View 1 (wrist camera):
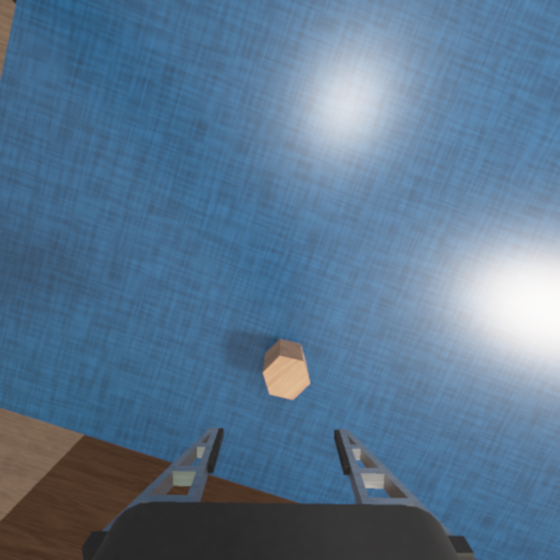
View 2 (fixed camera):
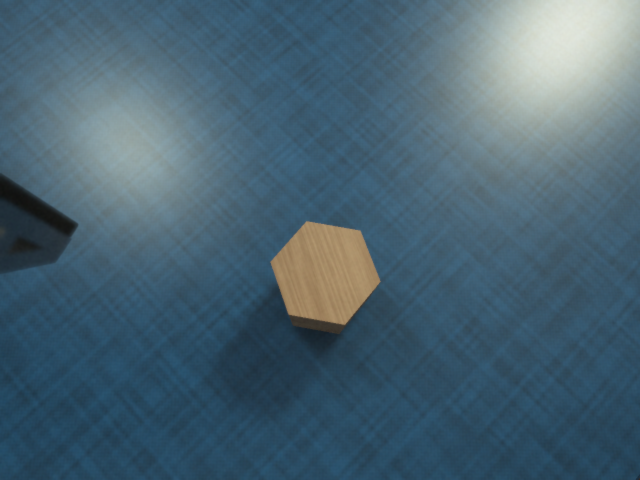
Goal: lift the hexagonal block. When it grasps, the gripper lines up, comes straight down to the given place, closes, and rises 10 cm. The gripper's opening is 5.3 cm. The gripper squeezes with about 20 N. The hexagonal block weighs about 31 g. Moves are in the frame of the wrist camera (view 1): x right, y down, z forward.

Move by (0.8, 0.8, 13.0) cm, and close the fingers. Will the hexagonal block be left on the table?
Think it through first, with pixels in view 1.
Open fingertips: (259, 371) and (318, 371)
Their height above the table: 3.6 cm
Way in: clear.
The fingers overlap it by 0.7 cm from their tips.
Width at the pads: 3.9 cm
Once gripped, the pads press on it about 15° from head-on.
Weight: about 31 g
Center of mass: (286, 367), 0.3 cm horizontally from the middle of where it's gripped
The pads can hold that.
Answer: No

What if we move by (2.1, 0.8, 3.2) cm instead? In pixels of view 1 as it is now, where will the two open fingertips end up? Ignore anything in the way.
(270, 418) and (360, 419)

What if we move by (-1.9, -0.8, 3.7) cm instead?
(202, 389) and (291, 390)

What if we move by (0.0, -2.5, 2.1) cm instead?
(230, 367) and (327, 368)

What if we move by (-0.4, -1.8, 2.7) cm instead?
(226, 377) and (319, 378)

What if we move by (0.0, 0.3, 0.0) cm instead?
(224, 437) and (333, 438)

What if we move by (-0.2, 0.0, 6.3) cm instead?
(237, 387) and (315, 388)

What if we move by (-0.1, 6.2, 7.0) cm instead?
(239, 471) and (314, 472)

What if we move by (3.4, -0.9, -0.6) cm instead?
(295, 417) and (409, 419)
